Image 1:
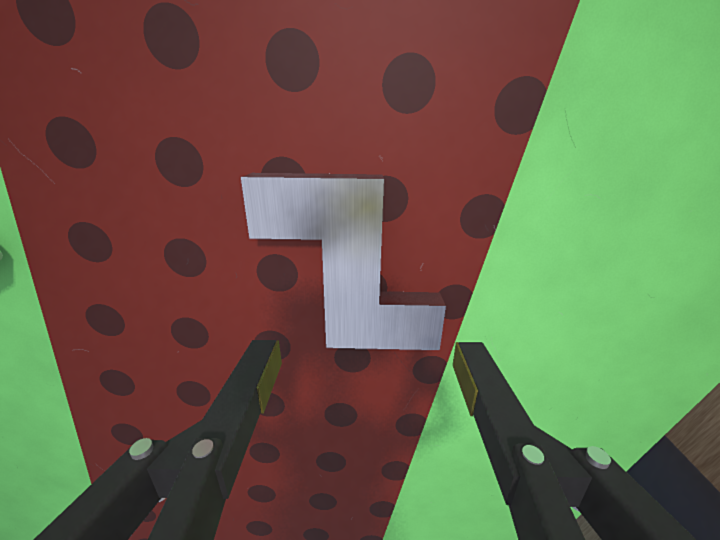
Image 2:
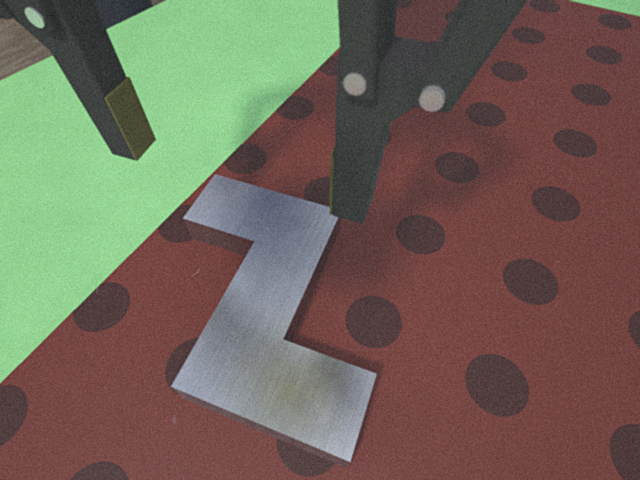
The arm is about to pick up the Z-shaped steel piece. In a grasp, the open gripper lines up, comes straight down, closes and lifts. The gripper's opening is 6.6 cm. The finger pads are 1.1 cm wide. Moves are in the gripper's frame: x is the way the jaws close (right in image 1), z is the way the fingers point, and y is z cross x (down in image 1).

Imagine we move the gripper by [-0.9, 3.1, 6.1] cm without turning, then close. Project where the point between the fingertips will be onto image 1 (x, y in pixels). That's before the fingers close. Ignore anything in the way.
[352, 327]

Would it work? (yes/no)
no

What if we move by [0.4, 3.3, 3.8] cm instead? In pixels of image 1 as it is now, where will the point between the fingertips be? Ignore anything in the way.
[374, 356]

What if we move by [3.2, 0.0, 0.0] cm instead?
[452, 353]

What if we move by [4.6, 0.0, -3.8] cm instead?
[536, 445]

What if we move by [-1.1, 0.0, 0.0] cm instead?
[338, 352]

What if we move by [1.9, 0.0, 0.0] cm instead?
[417, 353]

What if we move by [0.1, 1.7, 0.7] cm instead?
[367, 373]

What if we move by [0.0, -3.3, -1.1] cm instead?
[366, 290]

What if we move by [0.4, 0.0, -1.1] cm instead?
[377, 373]
